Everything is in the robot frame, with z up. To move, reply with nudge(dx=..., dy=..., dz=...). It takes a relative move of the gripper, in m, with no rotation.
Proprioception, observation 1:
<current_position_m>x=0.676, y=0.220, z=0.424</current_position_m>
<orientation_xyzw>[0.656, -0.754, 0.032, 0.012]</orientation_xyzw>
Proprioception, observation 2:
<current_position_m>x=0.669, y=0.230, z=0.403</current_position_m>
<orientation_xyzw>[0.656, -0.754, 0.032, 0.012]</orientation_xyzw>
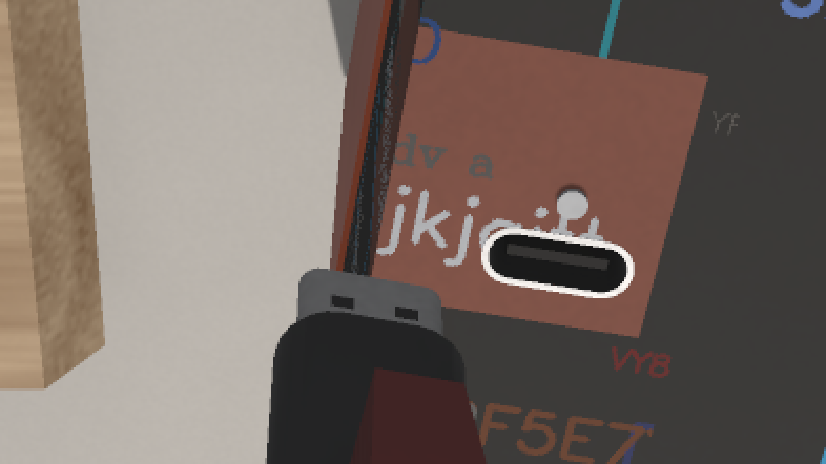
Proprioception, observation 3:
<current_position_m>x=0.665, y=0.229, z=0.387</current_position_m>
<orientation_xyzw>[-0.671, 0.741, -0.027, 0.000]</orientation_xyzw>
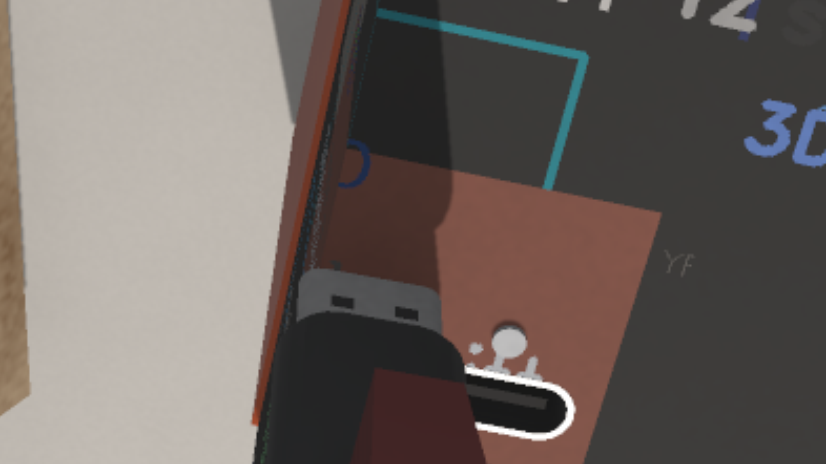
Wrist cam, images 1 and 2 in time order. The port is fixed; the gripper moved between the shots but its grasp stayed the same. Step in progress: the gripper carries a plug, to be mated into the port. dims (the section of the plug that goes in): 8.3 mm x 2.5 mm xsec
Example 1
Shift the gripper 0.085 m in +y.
nudge(dx=0.000, dy=0.085, dz=0.000)
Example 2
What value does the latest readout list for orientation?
[-0.671, 0.741, -0.027, 0.000]
